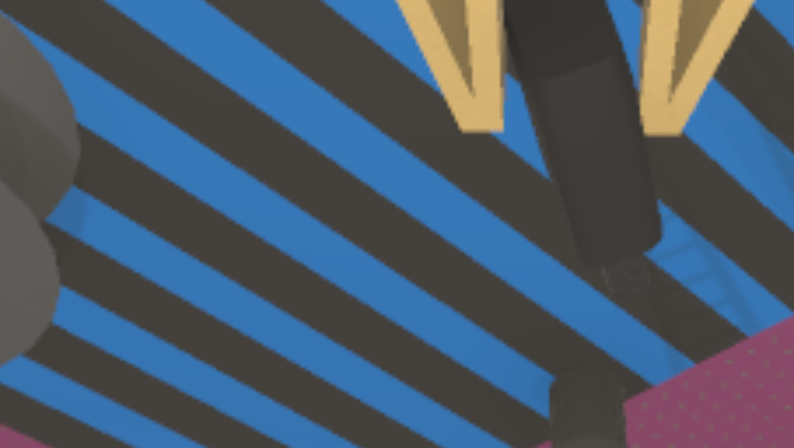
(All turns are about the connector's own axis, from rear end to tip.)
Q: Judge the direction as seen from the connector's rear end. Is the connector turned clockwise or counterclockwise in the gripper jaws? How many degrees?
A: 18.0 degrees counterclockwise
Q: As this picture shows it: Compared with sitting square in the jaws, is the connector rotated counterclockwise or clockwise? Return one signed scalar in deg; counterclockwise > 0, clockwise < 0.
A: 18.0
